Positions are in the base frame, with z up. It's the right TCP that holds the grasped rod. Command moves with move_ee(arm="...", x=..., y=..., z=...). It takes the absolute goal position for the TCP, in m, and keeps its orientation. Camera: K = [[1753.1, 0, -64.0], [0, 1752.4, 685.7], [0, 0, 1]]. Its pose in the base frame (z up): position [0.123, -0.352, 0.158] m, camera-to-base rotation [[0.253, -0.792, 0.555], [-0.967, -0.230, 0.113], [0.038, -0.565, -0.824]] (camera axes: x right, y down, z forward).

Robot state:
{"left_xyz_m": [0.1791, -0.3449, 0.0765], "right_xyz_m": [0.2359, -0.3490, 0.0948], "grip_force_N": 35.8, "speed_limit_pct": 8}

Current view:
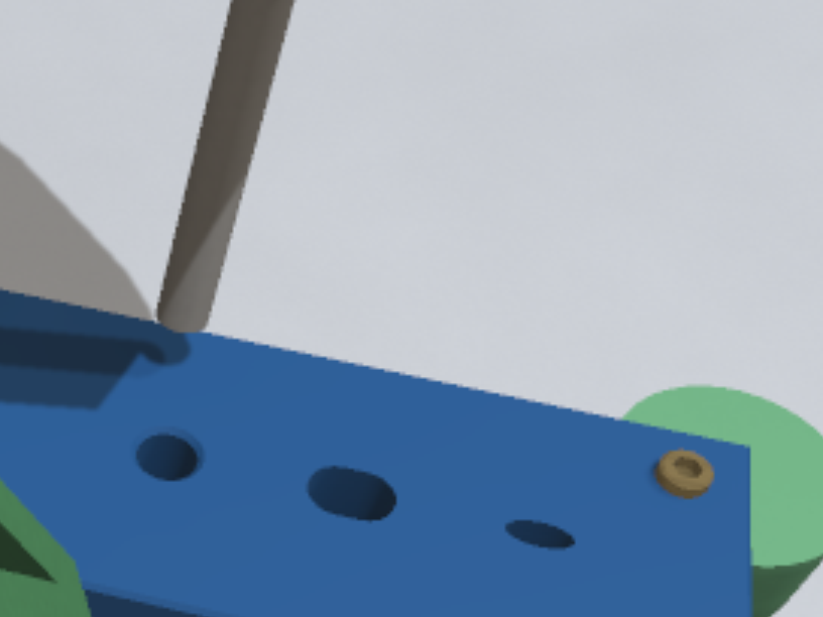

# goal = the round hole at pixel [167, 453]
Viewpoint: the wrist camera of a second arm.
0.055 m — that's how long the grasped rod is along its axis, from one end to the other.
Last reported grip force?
35.8 N
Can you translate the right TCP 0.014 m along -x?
move_ee(arm="right", x=0.2219, y=-0.3490, z=0.0948)
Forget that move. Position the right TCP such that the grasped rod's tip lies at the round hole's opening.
move_ee(arm="right", x=0.2253, y=-0.3505, z=0.0905)
